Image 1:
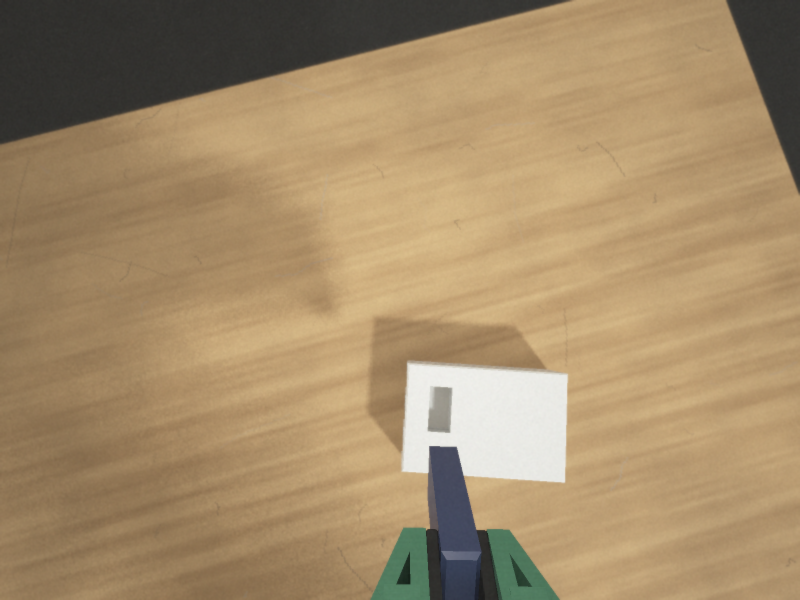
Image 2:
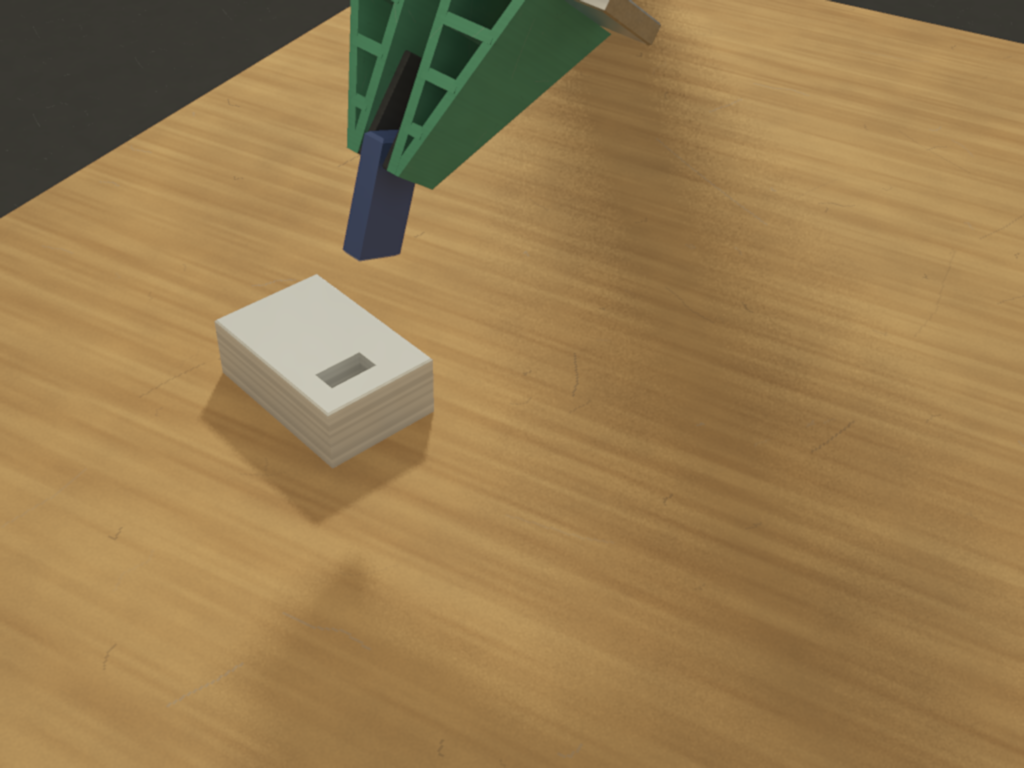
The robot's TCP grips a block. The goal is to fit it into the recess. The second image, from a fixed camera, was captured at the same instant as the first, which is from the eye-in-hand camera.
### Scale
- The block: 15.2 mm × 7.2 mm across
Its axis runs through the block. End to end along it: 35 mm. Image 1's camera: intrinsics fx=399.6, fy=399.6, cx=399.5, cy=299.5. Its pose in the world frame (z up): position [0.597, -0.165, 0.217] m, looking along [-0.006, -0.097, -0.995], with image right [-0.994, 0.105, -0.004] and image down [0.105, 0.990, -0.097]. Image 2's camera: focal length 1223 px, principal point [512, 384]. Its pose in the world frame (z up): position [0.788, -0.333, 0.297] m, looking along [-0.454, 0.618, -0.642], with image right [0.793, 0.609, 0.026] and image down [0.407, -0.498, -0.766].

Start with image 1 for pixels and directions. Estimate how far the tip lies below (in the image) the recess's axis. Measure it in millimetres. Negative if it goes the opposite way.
9.3
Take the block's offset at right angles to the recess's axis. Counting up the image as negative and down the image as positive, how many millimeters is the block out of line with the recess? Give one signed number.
+9.3 mm
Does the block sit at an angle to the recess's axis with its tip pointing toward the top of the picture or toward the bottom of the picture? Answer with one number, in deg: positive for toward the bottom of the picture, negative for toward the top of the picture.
-18
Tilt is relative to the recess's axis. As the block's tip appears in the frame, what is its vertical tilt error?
Tip tilted up
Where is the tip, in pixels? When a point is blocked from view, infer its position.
[441, 469]
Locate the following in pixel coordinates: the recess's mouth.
[440, 409]
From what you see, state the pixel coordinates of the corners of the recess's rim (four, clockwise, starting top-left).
[430, 386], [452, 387], [450, 433], [427, 431]
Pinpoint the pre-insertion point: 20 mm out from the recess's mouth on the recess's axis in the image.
[446, 420]
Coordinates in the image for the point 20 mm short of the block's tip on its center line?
[450, 527]
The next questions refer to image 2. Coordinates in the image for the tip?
[371, 254]
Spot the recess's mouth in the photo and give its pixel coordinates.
[345, 369]
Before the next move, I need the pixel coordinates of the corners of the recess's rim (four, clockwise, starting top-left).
[314, 374], [359, 352], [376, 365], [331, 388]
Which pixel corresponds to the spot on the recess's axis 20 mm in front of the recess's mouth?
[341, 315]
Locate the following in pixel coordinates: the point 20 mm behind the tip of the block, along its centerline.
[384, 187]
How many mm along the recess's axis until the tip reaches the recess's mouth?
37.7 mm
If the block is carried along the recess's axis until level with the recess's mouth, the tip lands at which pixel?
[377, 361]
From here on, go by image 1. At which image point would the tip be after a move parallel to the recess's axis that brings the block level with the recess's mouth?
[431, 435]
